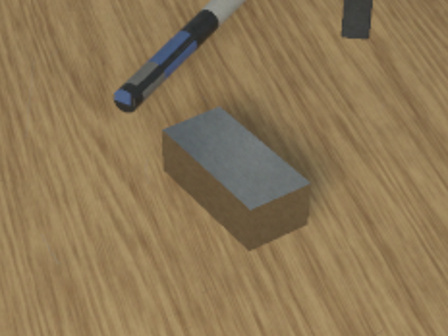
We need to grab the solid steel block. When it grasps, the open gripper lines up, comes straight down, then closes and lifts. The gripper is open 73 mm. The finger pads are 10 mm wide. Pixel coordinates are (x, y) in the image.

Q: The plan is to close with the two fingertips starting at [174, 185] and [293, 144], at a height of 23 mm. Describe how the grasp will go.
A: It's held firmly, and lifts cleanly.
